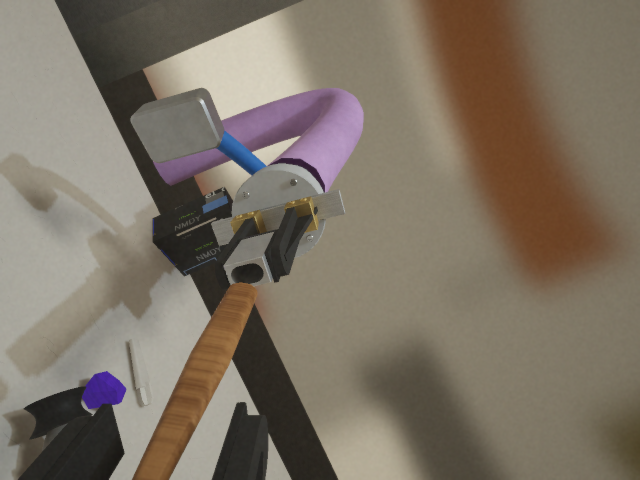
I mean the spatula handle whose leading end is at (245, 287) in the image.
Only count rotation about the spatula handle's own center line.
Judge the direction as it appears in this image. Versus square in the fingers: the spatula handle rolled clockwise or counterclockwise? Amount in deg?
clockwise, 13 degrees
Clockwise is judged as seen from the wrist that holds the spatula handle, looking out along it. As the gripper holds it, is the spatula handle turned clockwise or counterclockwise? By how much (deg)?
clockwise, 13 degrees
